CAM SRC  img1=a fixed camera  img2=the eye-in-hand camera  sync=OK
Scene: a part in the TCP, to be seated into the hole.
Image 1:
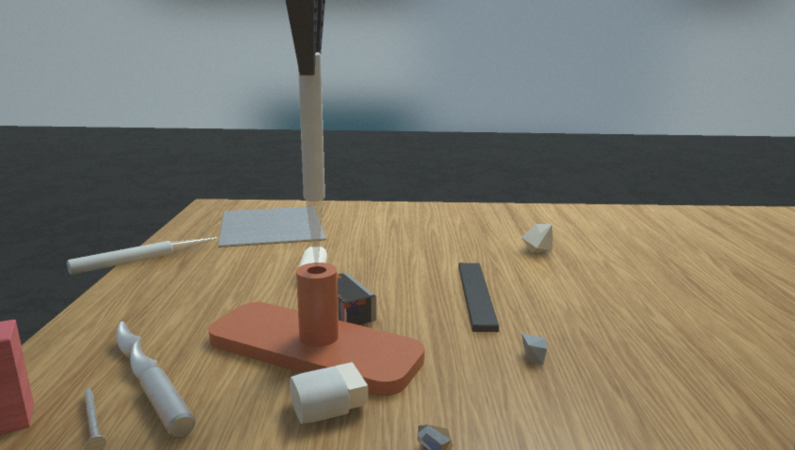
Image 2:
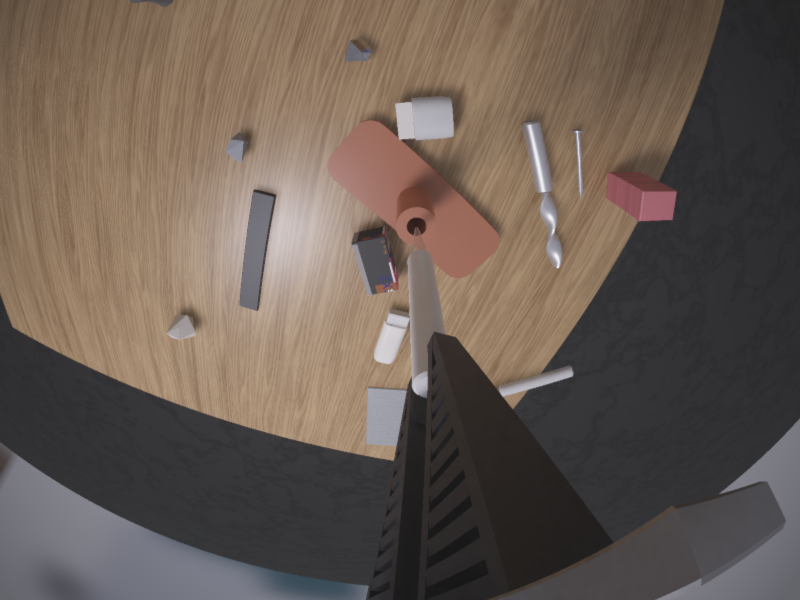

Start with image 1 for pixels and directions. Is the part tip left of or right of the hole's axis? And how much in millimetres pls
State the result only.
right, 0.1 mm
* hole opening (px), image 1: (316, 270)
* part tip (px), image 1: (316, 264)
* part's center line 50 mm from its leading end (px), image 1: (313, 178)
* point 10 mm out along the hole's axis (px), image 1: (316, 253)
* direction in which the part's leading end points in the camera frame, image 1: [-0.01, 0.95, 0.32]
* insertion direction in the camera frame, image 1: [-0.01, 0.95, 0.32]
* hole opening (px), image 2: (416, 226)
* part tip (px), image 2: (416, 228)
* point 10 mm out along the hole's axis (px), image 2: (417, 233)
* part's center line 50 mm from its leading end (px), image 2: (421, 272)
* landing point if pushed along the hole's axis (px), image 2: (416, 226)
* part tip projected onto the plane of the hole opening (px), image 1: (316, 270)
